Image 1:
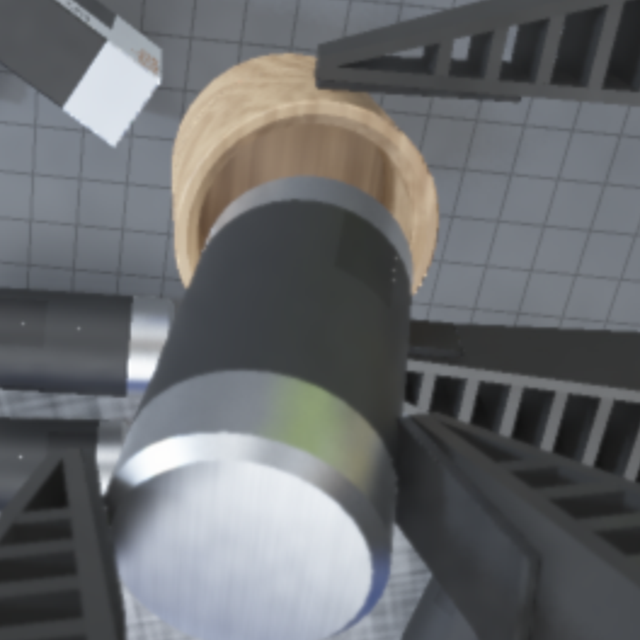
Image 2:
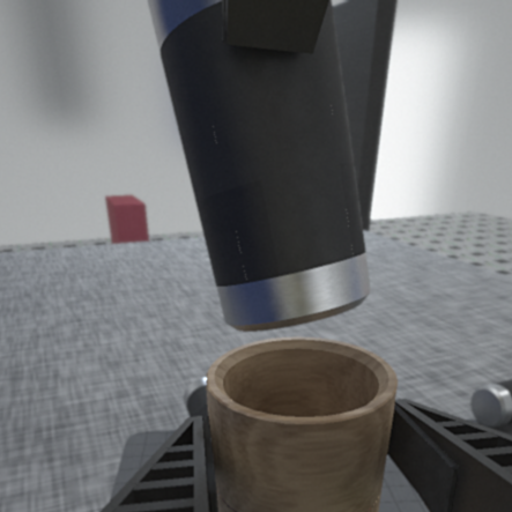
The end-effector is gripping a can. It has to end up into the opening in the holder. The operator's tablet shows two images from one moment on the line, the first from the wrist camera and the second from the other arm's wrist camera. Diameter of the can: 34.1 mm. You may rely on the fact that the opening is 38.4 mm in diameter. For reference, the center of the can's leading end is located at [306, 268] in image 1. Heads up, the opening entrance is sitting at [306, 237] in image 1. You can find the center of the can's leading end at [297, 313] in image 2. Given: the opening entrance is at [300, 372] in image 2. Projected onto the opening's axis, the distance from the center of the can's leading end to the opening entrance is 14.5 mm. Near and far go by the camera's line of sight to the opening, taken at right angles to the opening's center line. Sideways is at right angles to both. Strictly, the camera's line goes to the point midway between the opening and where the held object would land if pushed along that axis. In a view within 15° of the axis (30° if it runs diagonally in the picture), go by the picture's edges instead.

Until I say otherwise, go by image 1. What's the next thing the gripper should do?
Swing the can's tail end 16° to the right and 3° nearer to the camera, pivoting on its leading end. Shift the can 1.7 mm to the right. Then guide it straight in.
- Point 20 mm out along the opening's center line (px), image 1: [321, 277]
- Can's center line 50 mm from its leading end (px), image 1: [261, 458]
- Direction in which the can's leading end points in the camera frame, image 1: [0.25, -0.62, 0.75]
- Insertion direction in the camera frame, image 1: [0.02, -0.50, 0.86]
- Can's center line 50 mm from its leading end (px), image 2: [250, 66]
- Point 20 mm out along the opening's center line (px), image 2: [302, 292]
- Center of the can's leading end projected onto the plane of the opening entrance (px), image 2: [296, 369]
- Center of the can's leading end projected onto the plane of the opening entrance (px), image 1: [296, 240]

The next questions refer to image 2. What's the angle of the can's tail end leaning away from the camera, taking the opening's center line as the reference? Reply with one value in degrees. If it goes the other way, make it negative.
+10
